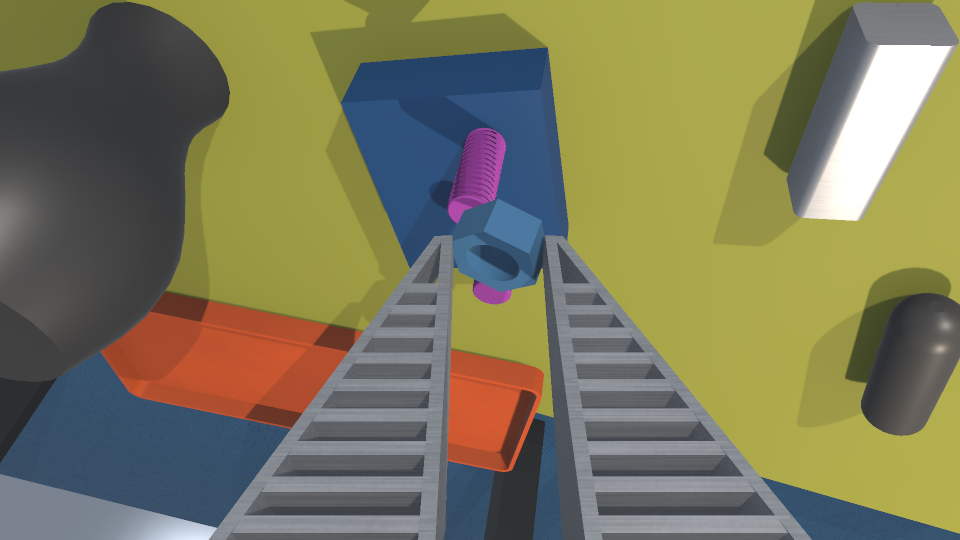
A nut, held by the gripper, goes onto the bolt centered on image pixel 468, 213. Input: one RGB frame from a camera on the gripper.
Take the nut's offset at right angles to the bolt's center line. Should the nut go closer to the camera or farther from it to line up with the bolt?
Farther

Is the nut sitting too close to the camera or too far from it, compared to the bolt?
Too close

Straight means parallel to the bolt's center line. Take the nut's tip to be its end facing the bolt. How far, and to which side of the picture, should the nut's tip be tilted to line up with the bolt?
9° to the left

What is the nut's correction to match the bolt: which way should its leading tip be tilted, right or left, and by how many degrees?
Left, 9 degrees

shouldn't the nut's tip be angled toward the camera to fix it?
no

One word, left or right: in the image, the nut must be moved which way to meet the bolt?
left

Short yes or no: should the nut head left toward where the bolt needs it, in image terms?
Yes

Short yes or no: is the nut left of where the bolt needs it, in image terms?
No
